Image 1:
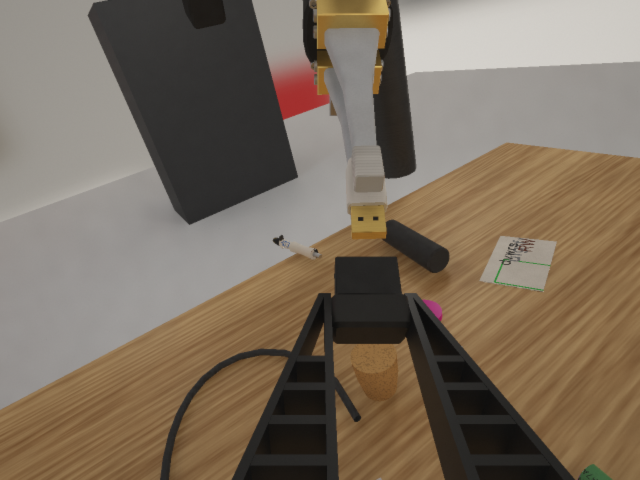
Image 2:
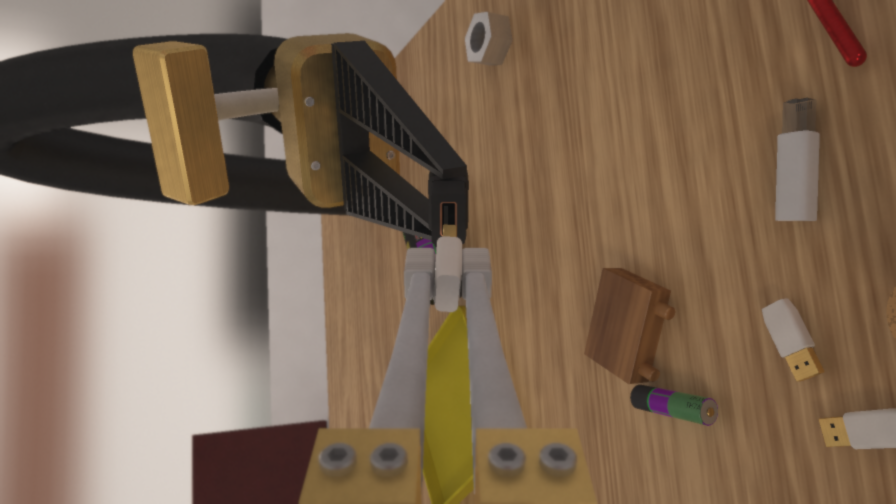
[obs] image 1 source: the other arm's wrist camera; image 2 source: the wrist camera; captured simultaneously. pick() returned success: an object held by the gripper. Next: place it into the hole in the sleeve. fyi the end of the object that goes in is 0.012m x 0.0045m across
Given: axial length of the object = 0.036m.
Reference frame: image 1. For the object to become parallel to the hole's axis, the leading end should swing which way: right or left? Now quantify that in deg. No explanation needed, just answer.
Right, 1°
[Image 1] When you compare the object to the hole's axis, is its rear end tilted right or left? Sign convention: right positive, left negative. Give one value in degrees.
1
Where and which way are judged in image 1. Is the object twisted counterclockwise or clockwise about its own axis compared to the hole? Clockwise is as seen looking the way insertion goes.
Clockwise
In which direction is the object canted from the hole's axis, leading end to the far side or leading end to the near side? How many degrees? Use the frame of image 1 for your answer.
Far side, 1°
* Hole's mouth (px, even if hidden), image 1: (364, 266)
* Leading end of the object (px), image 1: (369, 235)
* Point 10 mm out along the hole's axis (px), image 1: (362, 242)
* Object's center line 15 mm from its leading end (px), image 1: (366, 202)
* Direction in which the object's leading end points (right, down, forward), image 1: [-0.01, 0.82, -0.57]
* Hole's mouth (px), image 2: (448, 219)
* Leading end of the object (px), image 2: (448, 240)
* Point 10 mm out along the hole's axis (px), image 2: (448, 230)
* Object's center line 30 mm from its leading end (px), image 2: (447, 283)
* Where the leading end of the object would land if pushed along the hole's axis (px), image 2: (448, 225)
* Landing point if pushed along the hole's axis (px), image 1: (371, 266)
